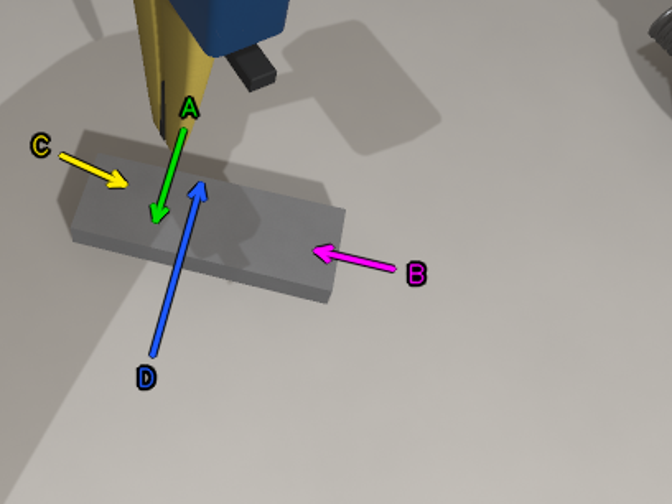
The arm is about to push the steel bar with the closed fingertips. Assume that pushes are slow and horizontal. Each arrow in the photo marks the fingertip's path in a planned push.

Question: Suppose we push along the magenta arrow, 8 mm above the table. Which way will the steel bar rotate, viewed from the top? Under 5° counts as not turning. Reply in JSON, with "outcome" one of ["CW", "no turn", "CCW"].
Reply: {"outcome": "no turn"}
